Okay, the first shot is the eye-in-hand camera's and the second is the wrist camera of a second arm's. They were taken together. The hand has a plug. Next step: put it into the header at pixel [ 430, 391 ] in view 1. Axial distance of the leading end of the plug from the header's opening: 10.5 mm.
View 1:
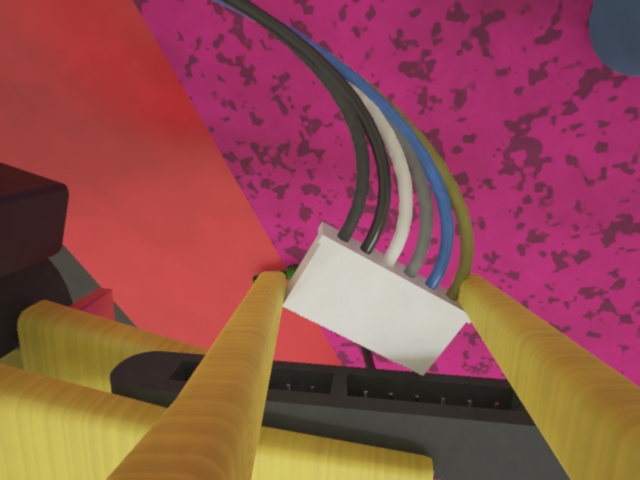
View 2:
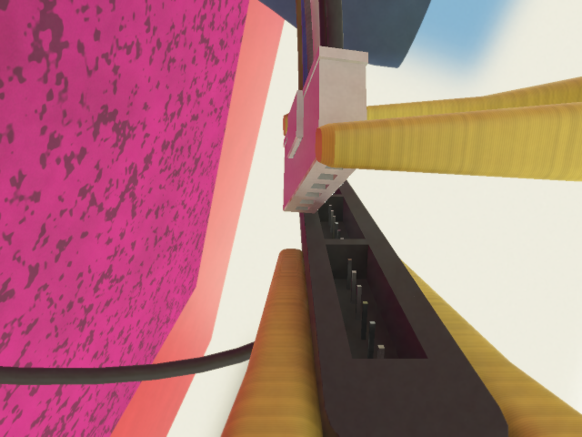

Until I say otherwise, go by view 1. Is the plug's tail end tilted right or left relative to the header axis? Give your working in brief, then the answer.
Leading end at (353, 332)
10 mm back along its center line: (375, 301)
If it were straight, that would be at (354, 294)
The difference has a component of 20.9 px right
At about 4.19 px/mm, that's 20.9 / 4.19 = 5.0 mm
Its tail end leans asin(5.0 / 10) = 30° that way, so its leading end points left
=> right
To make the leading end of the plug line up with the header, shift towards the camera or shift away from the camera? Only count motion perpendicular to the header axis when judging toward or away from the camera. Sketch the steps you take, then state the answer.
View 1: leading end at (353, 332), header at (430, 391)
View 2: leading end at (316, 190), header at (335, 214)
Let g be the gap along the axis, d the offset away from view 1's camera, and s the offset to the right in view 1
s ≈ -19.0 mm
In view 1 it looks 10.8 mm out along the axis: 0.84 g + 0.54 d + 0.05 s = 10.8
In view 2 it looks -4.2 mm across the axis (right is positive): -1.0 d - 0.07 s = -4.2
Solving: g = 10.4 mm, d = 5.5 mm
=> towards
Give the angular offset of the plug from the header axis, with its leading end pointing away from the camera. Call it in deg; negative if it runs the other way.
0
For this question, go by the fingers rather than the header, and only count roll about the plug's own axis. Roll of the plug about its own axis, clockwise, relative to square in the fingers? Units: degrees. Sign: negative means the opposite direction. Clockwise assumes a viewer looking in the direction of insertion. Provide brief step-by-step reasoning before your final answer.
Across its leading end, its midline runs from (283, 297) to (418, 365)
Square in the fingers, that would run from (283, 297) to (418, 366)
So it's rolled about 0°
=> 0
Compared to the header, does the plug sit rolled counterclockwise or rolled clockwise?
counterclockwise
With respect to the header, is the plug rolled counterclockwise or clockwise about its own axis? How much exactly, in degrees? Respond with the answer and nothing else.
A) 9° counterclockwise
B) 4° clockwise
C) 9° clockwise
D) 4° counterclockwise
A
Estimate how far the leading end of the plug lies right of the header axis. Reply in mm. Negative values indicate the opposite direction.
-19.0
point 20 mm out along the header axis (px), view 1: (437, 312)
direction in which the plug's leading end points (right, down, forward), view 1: [-0.50, 0.81, 0.31]
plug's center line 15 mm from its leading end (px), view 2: (317, 125)
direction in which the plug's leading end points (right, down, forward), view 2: [-0.02, 0.97, -0.23]
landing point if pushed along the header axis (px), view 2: (315, 237)
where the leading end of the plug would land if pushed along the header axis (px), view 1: (352, 370)
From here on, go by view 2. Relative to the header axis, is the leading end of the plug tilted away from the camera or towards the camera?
towards
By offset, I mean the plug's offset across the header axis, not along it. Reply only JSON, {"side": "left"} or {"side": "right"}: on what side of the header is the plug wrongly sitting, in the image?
{"side": "left"}
